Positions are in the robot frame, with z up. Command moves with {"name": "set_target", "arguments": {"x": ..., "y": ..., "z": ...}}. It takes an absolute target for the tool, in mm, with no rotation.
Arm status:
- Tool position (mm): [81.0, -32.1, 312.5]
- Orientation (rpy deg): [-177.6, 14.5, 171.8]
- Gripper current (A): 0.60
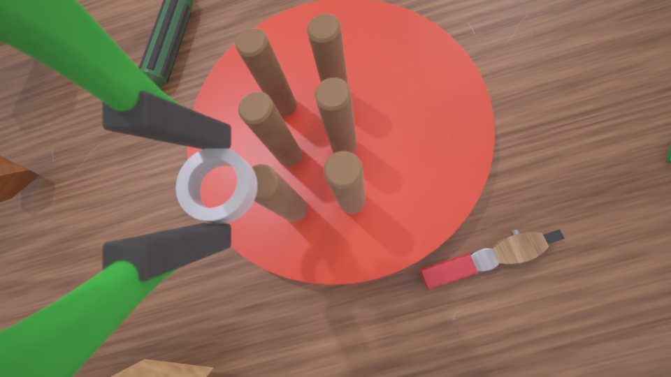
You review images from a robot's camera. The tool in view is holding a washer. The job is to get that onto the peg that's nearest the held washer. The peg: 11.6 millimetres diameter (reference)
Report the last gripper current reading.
0.60 A
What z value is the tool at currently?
312.5 mm
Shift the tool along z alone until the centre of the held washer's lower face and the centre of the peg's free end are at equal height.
{"name": "set_target", "arguments": {"x": 81.0, "y": -32.1, "z": 306.2}}
